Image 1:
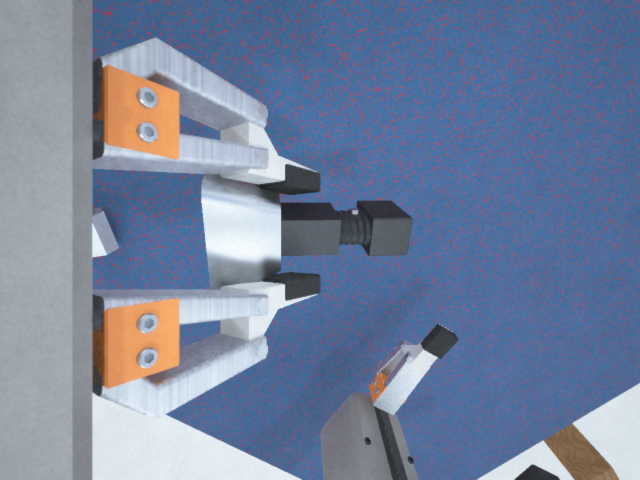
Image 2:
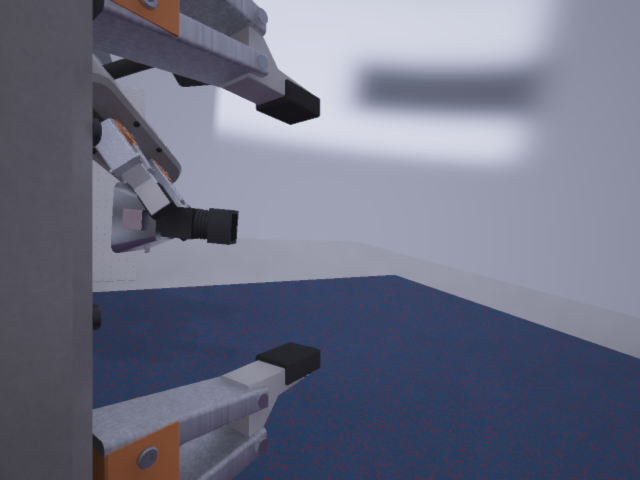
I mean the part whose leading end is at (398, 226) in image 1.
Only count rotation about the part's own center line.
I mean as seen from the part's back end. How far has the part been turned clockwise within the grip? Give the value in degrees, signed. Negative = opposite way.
23
